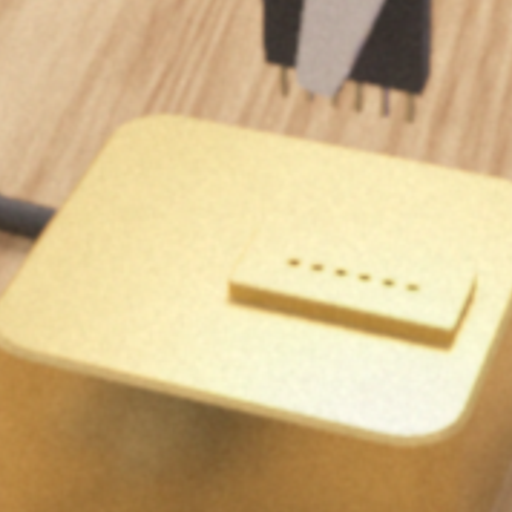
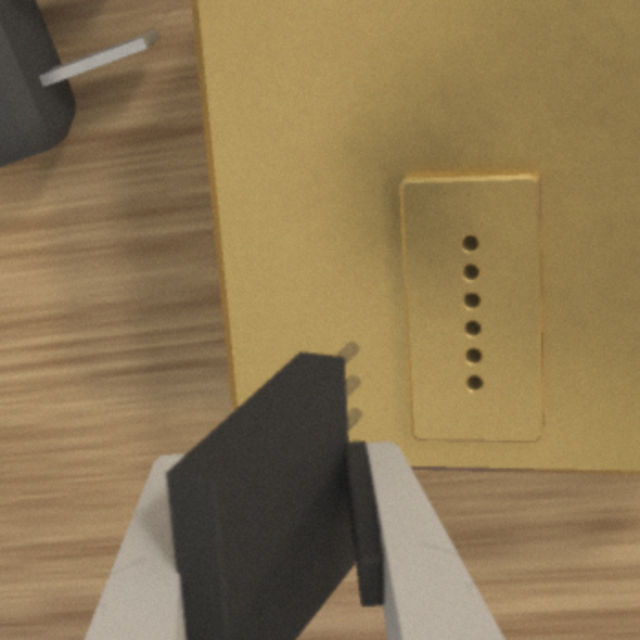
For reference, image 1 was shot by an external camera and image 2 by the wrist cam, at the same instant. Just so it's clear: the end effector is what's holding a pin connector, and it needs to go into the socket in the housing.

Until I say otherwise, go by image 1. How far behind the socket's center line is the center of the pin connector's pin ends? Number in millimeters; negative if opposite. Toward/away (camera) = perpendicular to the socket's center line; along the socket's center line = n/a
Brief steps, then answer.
Image 1: tip at (346, 106), socket at (352, 274)
Image 2: tip at (356, 429), socket at (472, 315)
Let g be the gap along the axis, d the offset away from image 1's camera, and s the offset to the right in image 1
s ≈ -2.4 mm
In image 1 it looks 22.6 mm out along the axis: 0.83 g + 0.56 d = 22.6
In image 2 it looks -8.4 mm across the axis (right is positive): 0.89 d + 0.46 s = -8.4
Solving: g = 32.8 mm, d = -8.2 mm
So: -8.2
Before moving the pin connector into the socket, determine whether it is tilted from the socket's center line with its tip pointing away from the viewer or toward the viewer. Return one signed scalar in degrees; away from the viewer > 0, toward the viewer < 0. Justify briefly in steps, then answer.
If it were straight, the pin connector would be seen about 59° from end-on
It's seen about 46° from end-on
Its rear end leans 59 - 46 = 13° toward the viewer, so its tip points away from the viewer
So: 13
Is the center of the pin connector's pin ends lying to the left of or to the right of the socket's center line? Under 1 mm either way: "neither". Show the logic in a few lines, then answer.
Tip at (346, 106), socket at (352, 274)
Gap along the axis ≈ 33.1 mm
Pushed straight in, it lands at (334, 306)
Its miss has a component of 16.7 px to the left
Scale that way ≈ 7.1 px/mm
Offset = 16.7 / 7.1 = 2.4 mm
So: left
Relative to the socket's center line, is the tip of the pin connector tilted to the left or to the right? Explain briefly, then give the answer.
Tip at (346, 106)
10 mm back along its center line: (346, 53)
If it were straight, that would be at (350, 43)
The difference has a component of 3.5 px to the left
At about 7.57 px/mm, that's 3.5 / 7.57 = 0.5 mm
Its rear end leans asin(0.5 / 10) = 3° that way, so its tip points to the right
So: right
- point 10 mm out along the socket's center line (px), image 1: (356, 216)
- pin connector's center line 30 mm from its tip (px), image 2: (218, 579)
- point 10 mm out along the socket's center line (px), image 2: (464, 346)
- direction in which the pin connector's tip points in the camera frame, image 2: [0.47, -0.39, 0.80]
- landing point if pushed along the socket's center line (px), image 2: (399, 312)
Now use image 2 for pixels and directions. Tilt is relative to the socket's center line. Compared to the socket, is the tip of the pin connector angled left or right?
Right.
